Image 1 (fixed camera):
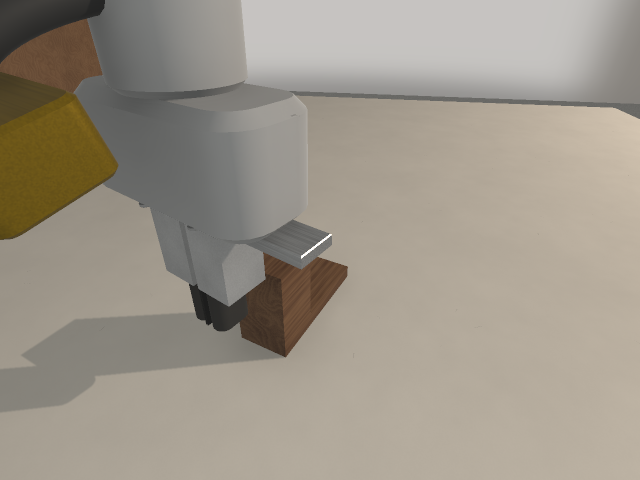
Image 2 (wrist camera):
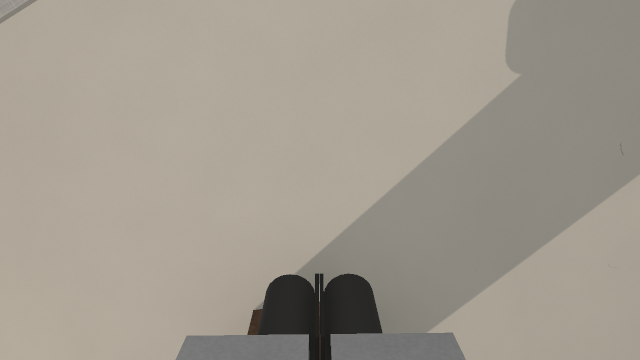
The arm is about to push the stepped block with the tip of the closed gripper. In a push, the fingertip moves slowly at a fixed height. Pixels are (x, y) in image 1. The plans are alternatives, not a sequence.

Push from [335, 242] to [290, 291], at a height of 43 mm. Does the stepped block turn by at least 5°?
Yes.

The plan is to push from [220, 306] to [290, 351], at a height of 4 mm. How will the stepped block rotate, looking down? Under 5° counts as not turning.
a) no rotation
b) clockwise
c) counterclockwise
c

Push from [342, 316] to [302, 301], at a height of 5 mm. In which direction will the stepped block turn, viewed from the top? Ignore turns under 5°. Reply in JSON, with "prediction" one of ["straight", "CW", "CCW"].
{"prediction": "CCW"}

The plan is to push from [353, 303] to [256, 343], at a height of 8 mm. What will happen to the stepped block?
It slides, and turns clockwise by about 20° (seen from above).

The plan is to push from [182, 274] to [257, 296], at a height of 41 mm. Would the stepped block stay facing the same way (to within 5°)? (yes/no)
no

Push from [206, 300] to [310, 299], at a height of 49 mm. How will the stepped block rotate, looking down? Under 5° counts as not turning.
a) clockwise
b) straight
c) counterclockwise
c
